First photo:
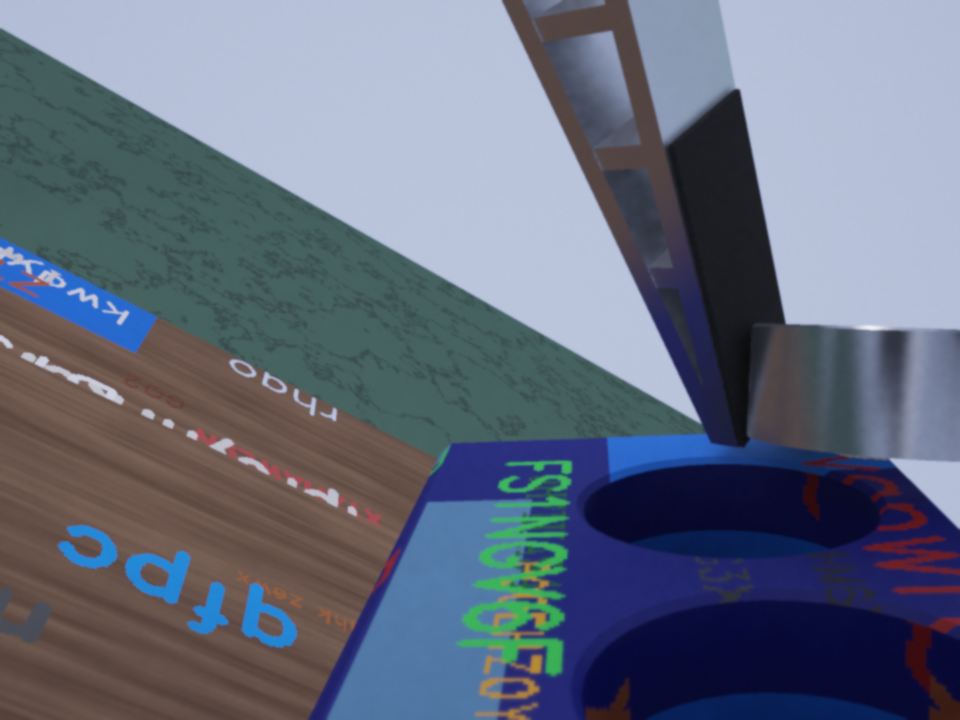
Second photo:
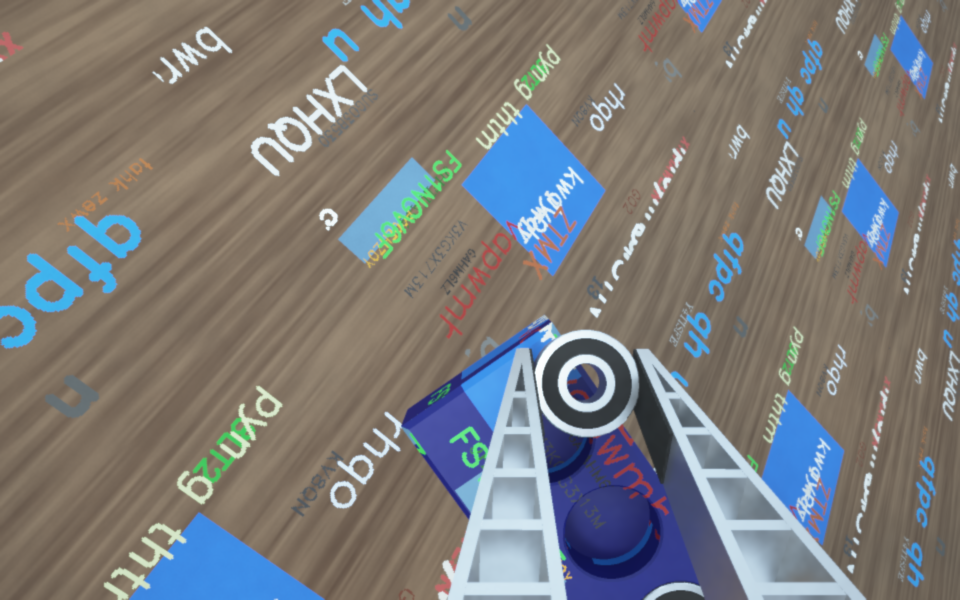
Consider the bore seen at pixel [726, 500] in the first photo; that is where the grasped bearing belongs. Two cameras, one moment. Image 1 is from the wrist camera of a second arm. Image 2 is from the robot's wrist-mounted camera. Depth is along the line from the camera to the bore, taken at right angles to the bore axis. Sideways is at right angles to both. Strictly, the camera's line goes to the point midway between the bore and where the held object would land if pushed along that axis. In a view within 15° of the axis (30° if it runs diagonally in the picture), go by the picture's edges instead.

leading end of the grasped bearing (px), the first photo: (885, 443)
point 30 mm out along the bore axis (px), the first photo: (720, 211)
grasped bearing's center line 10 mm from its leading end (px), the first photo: (889, 353)
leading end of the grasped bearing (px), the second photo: (579, 381)
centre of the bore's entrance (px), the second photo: (544, 436)
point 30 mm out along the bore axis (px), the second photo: (557, 473)
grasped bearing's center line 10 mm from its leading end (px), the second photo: (585, 382)
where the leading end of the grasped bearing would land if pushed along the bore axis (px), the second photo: (578, 379)
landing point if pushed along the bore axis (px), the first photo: (884, 468)
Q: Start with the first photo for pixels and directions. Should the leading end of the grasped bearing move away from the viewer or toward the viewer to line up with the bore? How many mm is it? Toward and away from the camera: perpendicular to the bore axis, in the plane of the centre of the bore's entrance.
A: 12 mm toward
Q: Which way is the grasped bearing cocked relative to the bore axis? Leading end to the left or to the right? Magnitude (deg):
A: 3° left
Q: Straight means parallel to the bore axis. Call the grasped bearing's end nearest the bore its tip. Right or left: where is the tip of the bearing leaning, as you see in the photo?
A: left
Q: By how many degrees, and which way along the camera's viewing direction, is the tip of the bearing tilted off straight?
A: 10° toward the camera
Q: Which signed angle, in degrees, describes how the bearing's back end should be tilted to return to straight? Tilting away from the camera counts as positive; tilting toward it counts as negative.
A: -10°
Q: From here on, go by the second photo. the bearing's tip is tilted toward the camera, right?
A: no
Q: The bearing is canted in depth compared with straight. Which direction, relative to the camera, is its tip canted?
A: Away from the camera
